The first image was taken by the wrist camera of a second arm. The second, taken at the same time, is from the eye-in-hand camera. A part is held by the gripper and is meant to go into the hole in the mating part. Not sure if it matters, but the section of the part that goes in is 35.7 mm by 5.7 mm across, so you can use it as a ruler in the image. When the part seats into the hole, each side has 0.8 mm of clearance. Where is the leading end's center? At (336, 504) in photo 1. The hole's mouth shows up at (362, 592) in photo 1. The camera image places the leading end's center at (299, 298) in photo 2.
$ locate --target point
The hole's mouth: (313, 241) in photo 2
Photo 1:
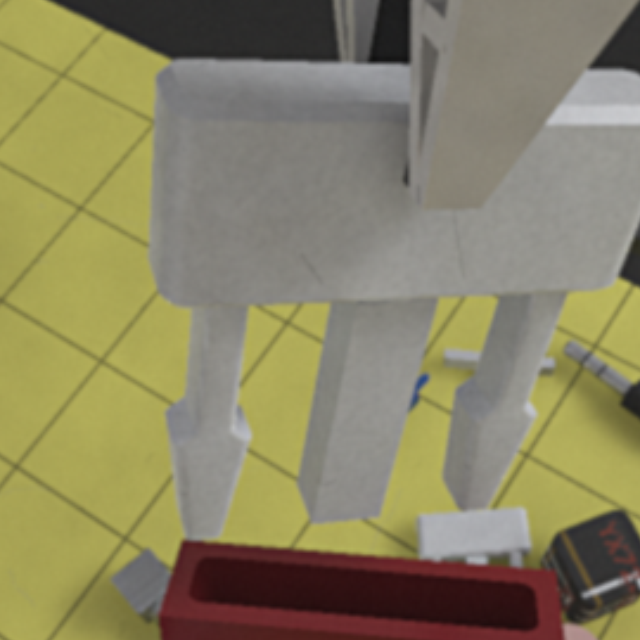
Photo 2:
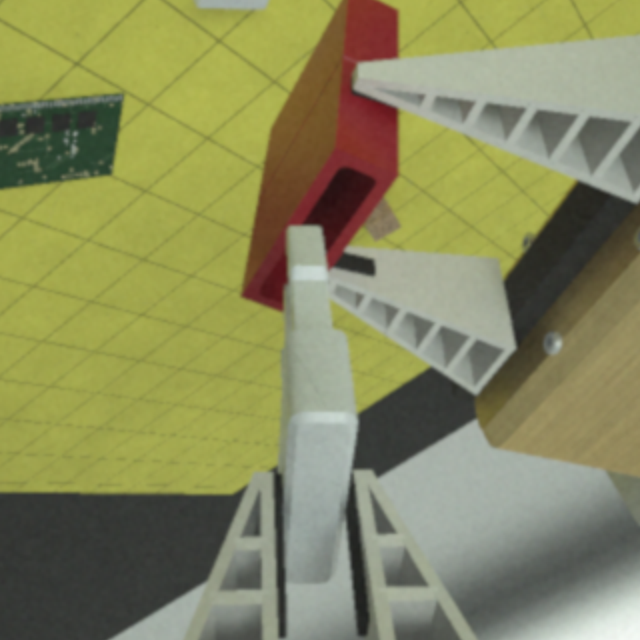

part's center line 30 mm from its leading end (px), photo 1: (395, 246)
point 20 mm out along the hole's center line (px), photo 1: (371, 443)
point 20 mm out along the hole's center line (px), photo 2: (304, 323)
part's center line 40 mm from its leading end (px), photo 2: (313, 489)
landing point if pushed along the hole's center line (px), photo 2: (305, 251)
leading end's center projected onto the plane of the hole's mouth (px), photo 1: (333, 588)
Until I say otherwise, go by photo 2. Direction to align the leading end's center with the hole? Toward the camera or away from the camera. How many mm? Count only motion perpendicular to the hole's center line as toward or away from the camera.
toward, 3 mm
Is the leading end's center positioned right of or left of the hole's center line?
left
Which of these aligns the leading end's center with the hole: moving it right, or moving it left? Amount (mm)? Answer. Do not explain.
right, 1 mm
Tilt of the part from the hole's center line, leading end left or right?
left
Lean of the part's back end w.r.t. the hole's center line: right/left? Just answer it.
right
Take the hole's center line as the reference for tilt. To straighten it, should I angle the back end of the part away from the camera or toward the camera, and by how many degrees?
Away from the camera, 6 degrees
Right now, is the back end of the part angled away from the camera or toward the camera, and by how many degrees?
Toward the camera, 6 degrees
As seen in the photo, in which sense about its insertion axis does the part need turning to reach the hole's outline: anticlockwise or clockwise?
clockwise
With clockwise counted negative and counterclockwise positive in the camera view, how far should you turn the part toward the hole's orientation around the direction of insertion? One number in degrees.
-22°
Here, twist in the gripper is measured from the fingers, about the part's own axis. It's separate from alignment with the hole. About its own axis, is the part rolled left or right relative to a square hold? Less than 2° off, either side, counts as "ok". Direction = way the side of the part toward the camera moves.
ok
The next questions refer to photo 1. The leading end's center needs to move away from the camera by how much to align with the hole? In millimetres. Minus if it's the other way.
0
